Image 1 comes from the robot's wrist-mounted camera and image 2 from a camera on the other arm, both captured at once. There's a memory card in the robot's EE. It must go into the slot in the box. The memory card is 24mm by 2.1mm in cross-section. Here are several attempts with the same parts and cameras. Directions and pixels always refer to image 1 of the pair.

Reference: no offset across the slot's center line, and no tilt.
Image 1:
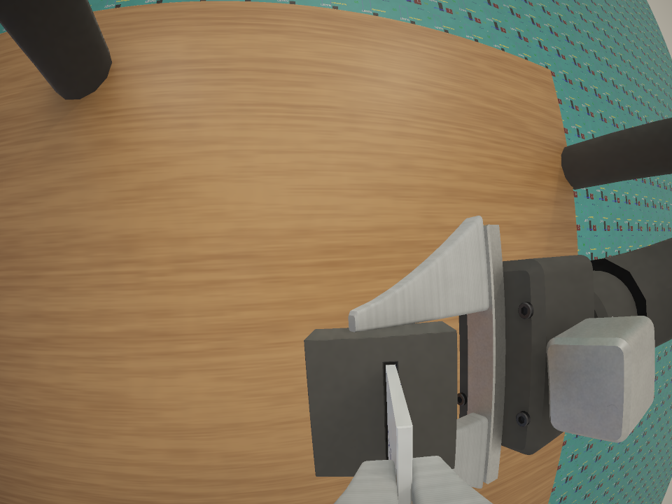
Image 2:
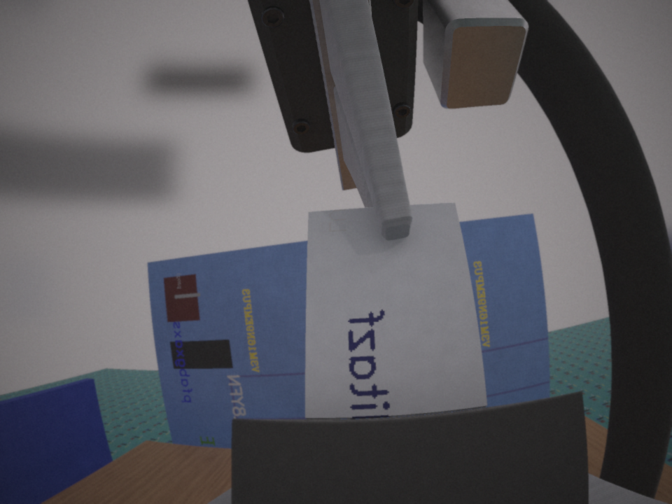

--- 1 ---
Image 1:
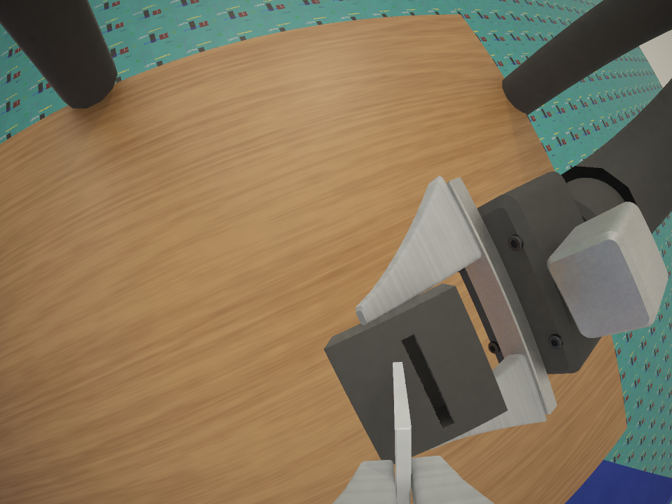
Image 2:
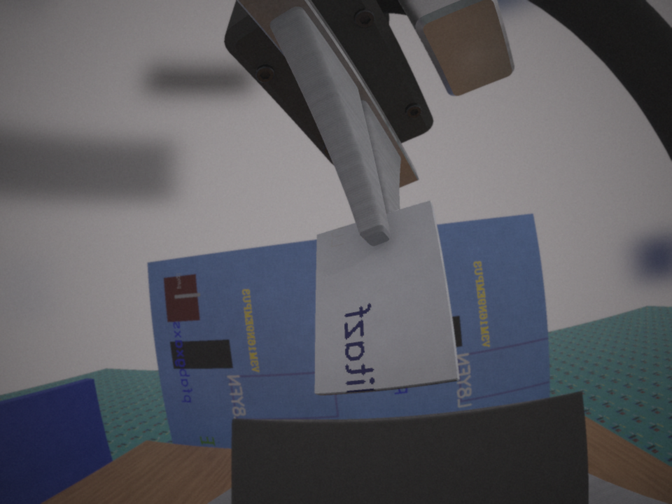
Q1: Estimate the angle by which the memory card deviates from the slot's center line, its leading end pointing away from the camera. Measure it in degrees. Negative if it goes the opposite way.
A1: -0.3
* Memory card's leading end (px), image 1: (398, 412)
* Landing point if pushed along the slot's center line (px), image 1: (397, 405)
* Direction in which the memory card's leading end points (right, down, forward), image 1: [0.15, 0.04, 0.99]
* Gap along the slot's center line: 4.5 mm
